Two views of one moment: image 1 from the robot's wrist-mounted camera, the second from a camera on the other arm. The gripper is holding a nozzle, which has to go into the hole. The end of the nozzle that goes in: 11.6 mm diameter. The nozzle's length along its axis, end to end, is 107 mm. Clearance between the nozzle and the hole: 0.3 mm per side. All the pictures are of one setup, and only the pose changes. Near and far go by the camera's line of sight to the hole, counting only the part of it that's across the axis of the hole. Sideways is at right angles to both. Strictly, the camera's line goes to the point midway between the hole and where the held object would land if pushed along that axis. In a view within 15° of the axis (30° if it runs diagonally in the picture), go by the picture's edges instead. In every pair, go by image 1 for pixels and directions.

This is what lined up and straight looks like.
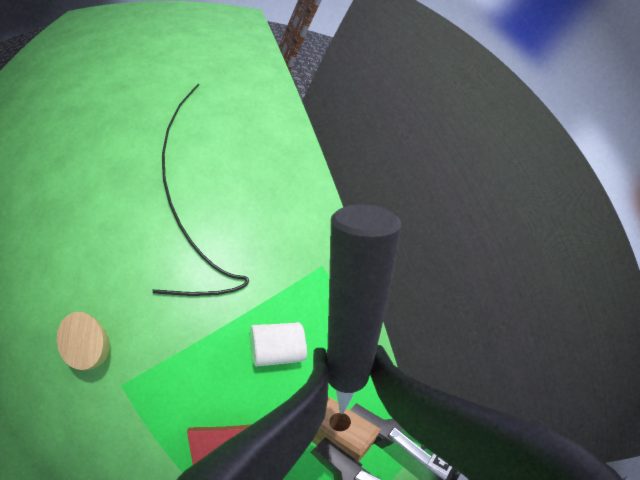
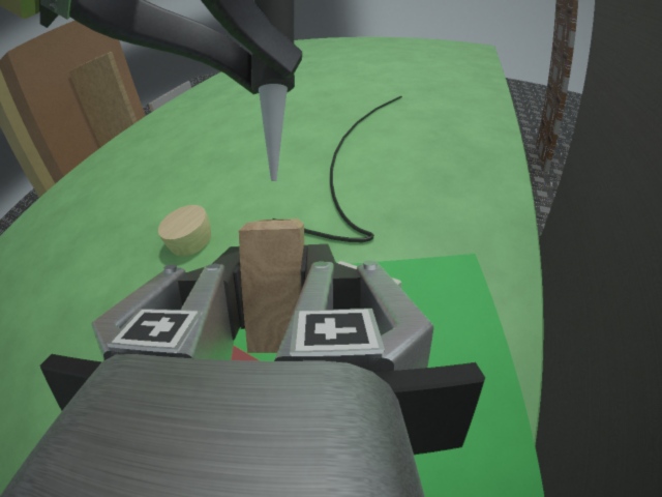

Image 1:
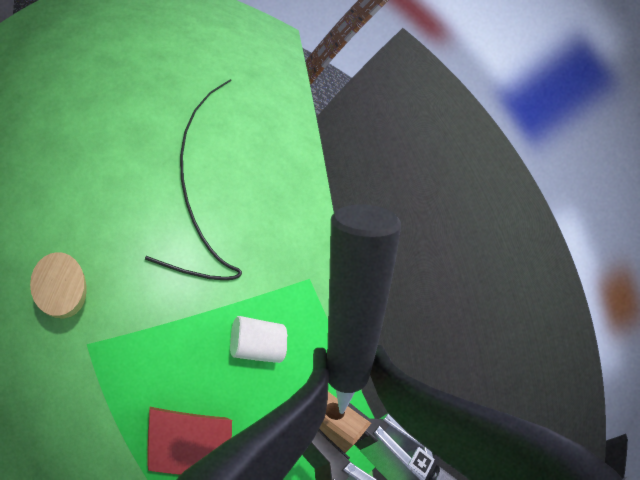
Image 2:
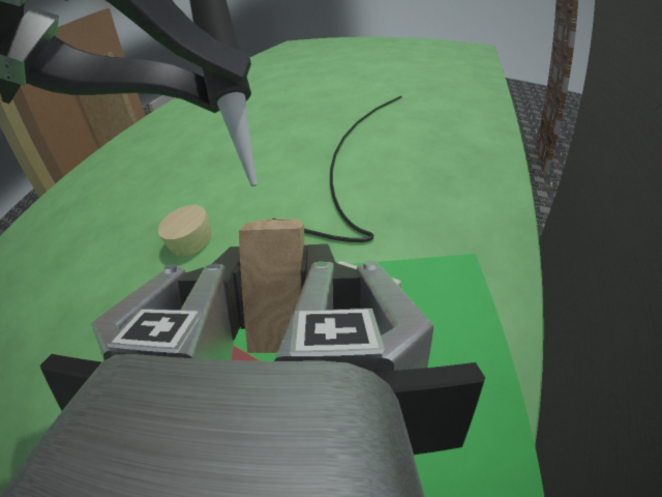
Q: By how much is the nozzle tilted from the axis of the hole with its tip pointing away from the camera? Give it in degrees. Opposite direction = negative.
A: 14
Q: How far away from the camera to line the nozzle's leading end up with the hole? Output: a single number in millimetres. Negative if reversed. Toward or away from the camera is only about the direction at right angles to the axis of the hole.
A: 7.7
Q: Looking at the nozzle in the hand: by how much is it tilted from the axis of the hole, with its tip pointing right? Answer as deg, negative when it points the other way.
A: 10
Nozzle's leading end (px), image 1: [341, 411]

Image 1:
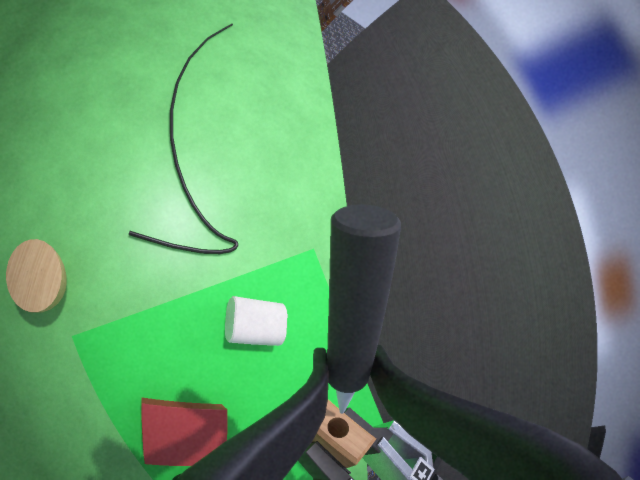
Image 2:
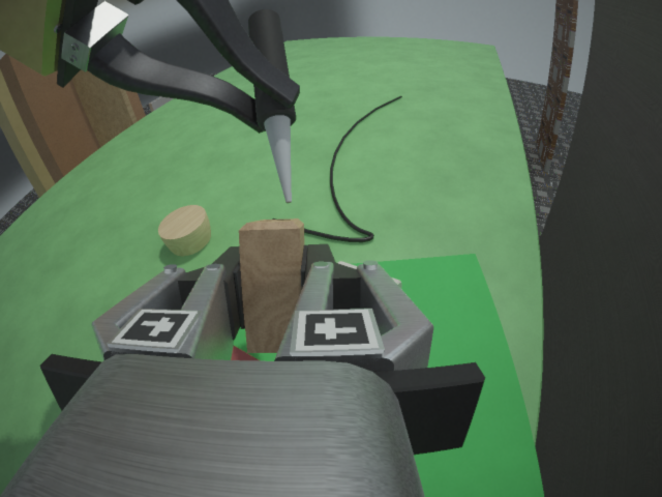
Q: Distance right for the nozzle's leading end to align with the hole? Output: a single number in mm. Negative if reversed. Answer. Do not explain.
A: 0.4
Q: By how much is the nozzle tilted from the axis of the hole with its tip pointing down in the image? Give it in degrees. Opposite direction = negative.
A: 4
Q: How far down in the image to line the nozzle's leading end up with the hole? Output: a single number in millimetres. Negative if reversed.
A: 7.1
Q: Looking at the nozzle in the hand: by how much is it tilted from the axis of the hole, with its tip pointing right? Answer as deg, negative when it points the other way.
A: 17
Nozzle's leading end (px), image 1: [341, 411]

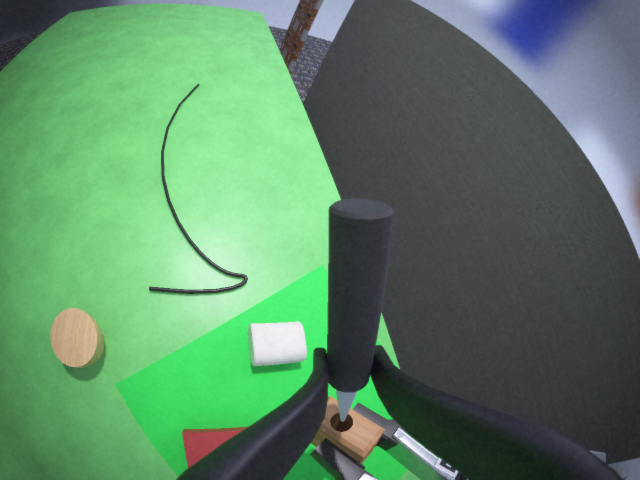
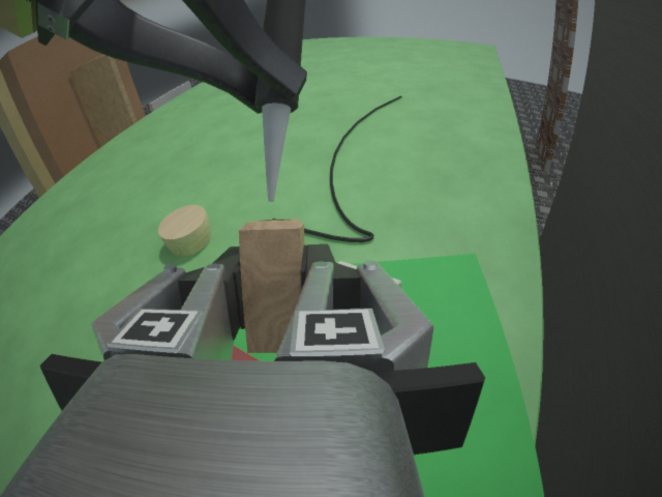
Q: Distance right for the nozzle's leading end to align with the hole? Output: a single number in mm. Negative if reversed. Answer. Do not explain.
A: -0.3
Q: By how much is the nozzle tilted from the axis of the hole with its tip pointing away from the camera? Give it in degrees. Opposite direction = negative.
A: -5
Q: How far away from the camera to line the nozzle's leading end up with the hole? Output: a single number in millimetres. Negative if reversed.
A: 1.6
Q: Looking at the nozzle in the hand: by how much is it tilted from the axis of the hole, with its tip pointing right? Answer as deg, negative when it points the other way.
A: 1
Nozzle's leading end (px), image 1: [342, 419]
